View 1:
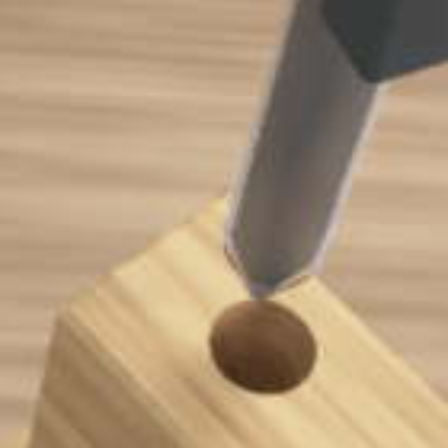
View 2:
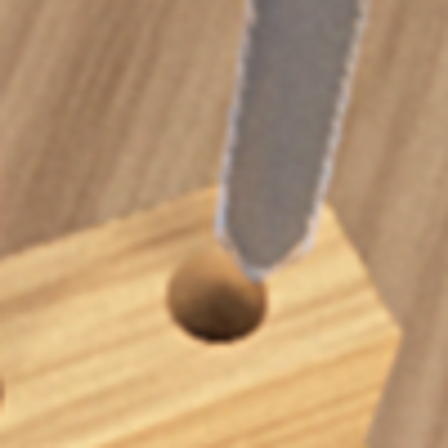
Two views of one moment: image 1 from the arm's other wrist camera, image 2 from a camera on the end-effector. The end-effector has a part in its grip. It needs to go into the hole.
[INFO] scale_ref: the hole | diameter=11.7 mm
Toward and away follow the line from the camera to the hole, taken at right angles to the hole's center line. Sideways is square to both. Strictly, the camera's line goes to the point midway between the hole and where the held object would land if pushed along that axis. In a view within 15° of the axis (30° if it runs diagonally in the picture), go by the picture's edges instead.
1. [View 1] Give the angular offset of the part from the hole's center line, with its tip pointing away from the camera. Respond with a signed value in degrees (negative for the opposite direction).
1
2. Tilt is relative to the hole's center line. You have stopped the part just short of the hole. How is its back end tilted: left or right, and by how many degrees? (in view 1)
Left, 2°
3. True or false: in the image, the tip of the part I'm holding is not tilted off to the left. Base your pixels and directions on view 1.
True
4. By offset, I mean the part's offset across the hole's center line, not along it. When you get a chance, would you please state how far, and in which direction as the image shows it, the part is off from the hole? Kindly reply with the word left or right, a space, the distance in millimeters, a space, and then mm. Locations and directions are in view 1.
left 2.6 mm
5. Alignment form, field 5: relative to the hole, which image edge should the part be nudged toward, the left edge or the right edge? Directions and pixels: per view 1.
Right edge
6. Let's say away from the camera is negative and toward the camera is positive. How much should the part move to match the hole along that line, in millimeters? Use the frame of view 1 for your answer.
+2.8 mm
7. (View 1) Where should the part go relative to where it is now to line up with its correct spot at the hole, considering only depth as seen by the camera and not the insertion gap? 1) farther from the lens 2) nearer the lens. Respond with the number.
2
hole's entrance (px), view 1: (262, 346)
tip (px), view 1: (258, 288)
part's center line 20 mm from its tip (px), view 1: (291, 188)
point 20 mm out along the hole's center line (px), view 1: (301, 251)
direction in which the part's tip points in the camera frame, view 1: [-0.01, 0.52, 0.86]
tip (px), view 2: (256, 271)
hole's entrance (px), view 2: (217, 298)
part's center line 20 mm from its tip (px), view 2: (275, 170)
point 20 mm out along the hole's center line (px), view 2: (231, 208)
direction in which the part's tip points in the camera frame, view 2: [0.07, 0.55, 0.83]
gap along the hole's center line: 6.1 mm
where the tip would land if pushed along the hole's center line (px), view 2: (251, 297)
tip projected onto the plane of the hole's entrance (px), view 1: (248, 316)
